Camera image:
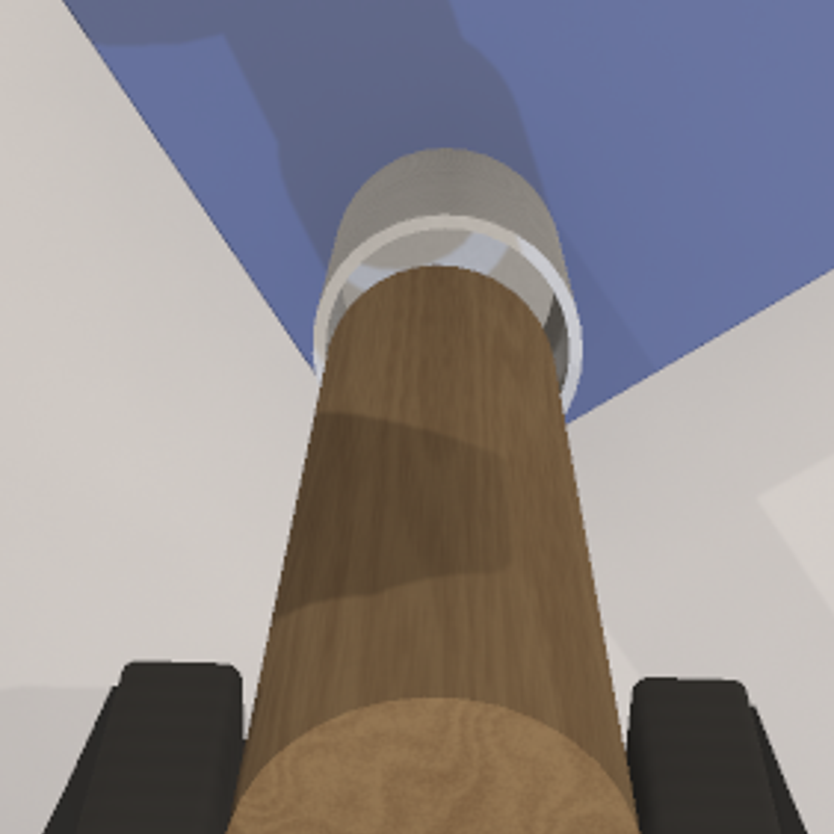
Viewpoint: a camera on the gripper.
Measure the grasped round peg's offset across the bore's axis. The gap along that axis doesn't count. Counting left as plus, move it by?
-0.8 mm

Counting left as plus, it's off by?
0.8 mm

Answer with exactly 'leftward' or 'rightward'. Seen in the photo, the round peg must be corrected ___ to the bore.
rightward
